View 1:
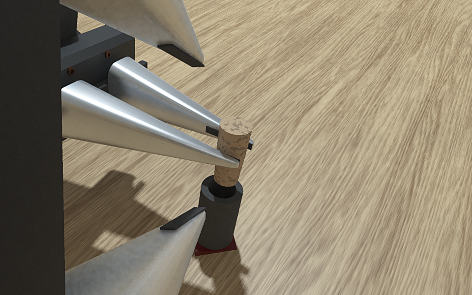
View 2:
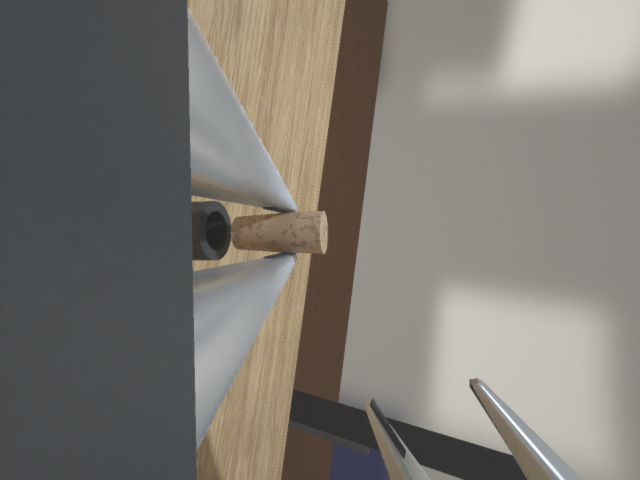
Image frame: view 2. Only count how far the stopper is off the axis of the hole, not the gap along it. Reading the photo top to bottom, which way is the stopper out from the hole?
Toward the bottom

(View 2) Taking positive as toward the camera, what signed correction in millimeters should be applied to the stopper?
+2 mm

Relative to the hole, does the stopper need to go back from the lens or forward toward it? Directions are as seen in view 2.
Forward toward the lens, 2 mm.
